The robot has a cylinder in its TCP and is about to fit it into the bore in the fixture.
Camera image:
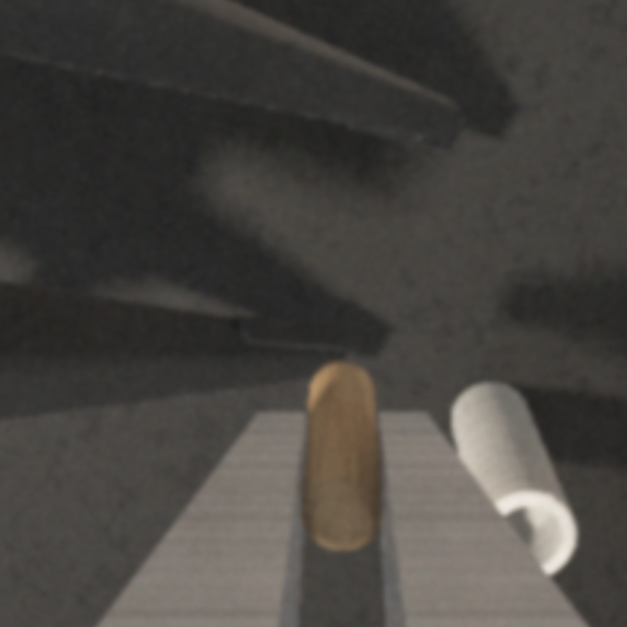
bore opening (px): (528, 537)
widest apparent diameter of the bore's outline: 70 px
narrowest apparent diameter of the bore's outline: 62 px
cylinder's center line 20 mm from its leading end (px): (342, 448)
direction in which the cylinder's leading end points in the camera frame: [0.00, -0.22, 0.98]
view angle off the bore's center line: 31 degrees
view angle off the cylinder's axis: 22 degrees
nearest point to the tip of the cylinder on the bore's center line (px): (534, 556)
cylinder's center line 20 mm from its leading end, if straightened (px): (342, 448)
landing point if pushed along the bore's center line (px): (342, 374)

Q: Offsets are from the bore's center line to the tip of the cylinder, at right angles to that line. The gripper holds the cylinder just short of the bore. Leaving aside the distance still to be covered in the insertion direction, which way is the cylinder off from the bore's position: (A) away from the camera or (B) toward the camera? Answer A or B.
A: B

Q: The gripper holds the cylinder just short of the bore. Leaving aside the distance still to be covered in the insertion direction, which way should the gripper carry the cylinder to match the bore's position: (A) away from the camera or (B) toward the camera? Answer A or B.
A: A

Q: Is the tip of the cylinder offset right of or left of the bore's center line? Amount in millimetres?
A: 23.8 mm left

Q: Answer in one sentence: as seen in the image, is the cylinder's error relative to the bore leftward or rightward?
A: Its error is leftward.

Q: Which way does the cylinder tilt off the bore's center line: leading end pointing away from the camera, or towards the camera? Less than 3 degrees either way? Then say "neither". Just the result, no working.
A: neither
